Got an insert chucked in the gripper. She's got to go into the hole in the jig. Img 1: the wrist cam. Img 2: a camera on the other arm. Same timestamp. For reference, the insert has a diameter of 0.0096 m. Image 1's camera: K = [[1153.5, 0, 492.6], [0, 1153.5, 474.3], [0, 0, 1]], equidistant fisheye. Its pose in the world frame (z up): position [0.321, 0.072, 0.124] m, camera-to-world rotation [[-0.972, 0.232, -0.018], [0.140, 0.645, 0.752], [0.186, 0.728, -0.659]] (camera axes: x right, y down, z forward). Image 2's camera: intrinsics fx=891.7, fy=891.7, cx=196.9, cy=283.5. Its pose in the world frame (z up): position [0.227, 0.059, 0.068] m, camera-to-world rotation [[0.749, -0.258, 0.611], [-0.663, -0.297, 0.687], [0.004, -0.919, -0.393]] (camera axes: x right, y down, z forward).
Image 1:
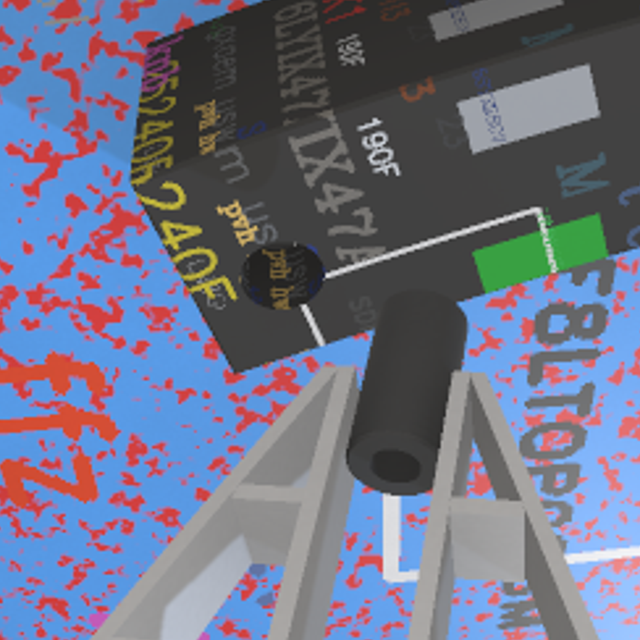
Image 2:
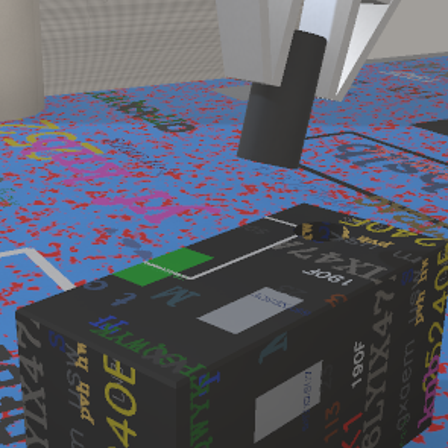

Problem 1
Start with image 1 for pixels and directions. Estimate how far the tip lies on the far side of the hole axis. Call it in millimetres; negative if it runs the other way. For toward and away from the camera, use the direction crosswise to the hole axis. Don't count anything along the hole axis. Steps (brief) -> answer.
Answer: Image 1: tip at (422, 323), hole at (282, 276)
Image 2: tip at (267, 162), hole at (322, 231)
Let g be the gap along the axis, d the offset away from image 1's camera, and s the offset to the right in image 1
s ≈ 14.5 mm
In image 1 it looks 6.1 mm out along the axis: 0.61 g + 0.79 d - 0.07 s = 6.1
In image 2 it looks 9.9 mm out along the axis: 0.94 g + 0.24 d - 0.23 s = 9.9
Solving: g = 14.7 mm, d = -2.3 mm
Answer: -2.3
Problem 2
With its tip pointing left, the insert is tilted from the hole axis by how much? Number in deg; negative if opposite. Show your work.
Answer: Tip at (422, 323)
10 mm back along its center line: (409, 392)
If it were straight, that would be at (437, 387)
The difference has a component of 28.2 px left
At about 10.09 px/mm, that's 28.2 / 10.09 = 2.8 mm
Its back end leans asin(2.8 / 10) = 16° that way, so its tip points right
Answer: -16
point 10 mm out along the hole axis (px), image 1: (287, 331)
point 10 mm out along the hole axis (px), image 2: (326, 174)
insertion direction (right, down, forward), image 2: [0.00, 0.92, 0.39]
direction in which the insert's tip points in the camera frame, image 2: [-0.20, 0.96, 0.19]
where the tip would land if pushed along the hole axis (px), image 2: (264, 253)
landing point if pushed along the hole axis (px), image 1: (404, 242)
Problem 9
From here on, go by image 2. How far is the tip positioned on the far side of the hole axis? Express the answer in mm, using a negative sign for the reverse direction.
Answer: -11.3
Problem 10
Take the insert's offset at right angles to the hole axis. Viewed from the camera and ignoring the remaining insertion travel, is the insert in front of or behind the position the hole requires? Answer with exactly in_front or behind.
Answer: in_front
